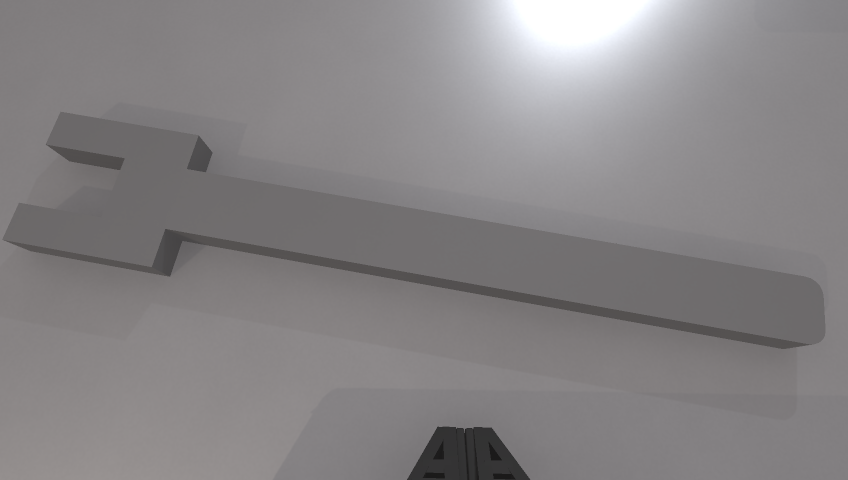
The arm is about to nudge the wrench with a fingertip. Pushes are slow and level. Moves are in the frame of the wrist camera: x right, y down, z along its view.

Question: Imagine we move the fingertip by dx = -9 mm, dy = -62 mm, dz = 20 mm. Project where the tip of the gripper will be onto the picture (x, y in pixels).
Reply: (420, 161)

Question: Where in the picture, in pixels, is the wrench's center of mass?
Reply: (379, 240)

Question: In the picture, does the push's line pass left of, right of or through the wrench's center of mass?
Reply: Right of it

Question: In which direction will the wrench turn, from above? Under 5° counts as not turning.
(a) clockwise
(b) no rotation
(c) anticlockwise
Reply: c

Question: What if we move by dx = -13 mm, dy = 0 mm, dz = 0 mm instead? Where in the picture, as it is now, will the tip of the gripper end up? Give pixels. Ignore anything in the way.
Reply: (403, 436)
